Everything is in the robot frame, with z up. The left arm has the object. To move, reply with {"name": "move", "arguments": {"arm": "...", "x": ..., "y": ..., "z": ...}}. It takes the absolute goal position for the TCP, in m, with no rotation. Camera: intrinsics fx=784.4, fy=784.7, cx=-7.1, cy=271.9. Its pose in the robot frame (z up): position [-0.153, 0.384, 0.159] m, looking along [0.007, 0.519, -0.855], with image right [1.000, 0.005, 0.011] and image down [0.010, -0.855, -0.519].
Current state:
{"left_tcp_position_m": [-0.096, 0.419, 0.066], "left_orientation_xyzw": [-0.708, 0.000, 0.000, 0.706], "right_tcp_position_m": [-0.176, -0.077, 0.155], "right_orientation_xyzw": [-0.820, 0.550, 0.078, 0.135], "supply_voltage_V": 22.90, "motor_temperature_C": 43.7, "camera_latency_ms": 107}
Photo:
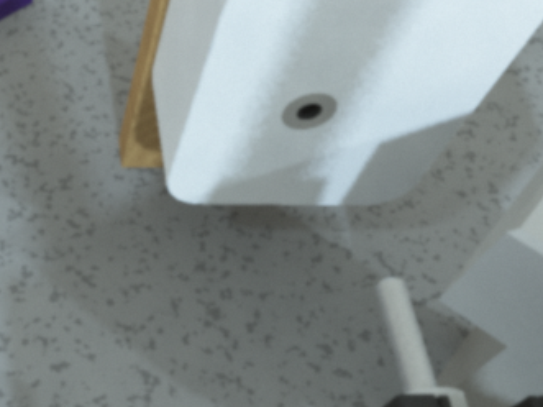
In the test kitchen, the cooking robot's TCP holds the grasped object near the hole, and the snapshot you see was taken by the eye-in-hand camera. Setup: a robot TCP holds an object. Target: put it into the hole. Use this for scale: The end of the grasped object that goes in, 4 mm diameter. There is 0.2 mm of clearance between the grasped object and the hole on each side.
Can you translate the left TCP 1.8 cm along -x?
{"name": "move", "arguments": {"arm": "left", "x": -0.114, "y": 0.419, "z": 0.066}}
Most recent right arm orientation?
[-0.820, 0.550, 0.078, 0.135]
